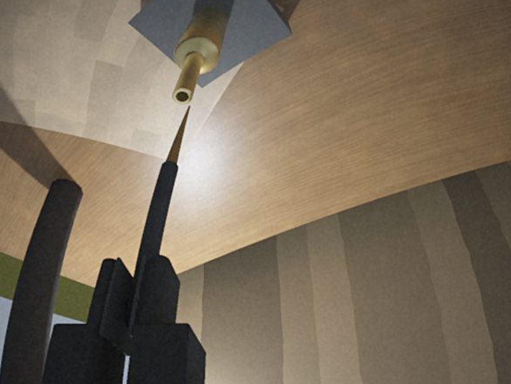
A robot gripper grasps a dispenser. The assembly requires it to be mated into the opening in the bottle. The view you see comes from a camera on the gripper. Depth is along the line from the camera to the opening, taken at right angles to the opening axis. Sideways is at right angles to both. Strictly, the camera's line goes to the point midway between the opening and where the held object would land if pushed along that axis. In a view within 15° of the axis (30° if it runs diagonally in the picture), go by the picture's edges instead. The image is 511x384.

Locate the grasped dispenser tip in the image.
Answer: (189, 106)
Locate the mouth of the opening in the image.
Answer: (182, 96)
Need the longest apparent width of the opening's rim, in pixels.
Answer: 13 px
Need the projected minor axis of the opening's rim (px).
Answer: 11 px
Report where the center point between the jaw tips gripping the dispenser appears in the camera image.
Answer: (141, 272)
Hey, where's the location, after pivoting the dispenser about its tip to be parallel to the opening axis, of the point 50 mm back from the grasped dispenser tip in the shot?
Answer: (175, 163)
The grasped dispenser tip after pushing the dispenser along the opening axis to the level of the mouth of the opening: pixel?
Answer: (189, 106)
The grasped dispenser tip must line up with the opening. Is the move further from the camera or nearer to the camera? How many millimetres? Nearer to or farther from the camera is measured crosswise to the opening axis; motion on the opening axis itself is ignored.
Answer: nearer, 5.6 mm
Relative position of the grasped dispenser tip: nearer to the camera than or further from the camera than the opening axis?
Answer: further
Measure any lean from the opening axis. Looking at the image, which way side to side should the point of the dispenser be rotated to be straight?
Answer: Left
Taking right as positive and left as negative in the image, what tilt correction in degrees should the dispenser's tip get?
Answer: -3°
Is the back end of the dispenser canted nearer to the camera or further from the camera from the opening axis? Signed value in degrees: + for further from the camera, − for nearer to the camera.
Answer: +2
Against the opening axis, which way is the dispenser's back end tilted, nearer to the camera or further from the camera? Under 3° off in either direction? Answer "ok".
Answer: ok
